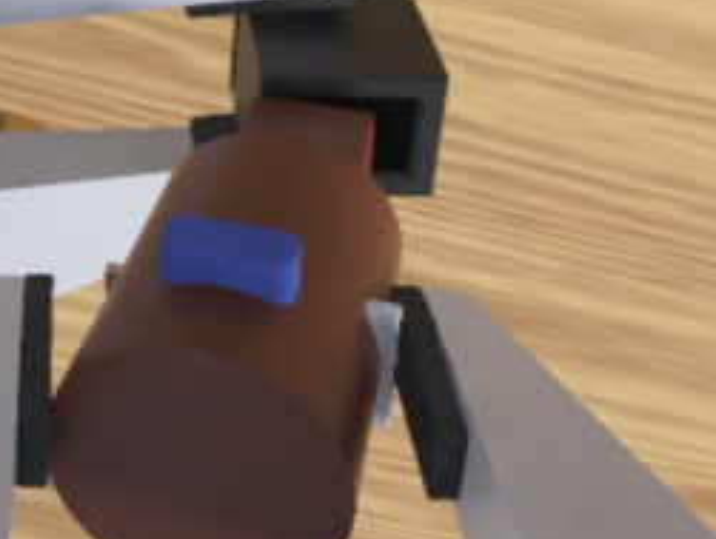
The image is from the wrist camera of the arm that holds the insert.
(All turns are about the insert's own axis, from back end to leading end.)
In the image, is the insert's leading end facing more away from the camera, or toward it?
Away
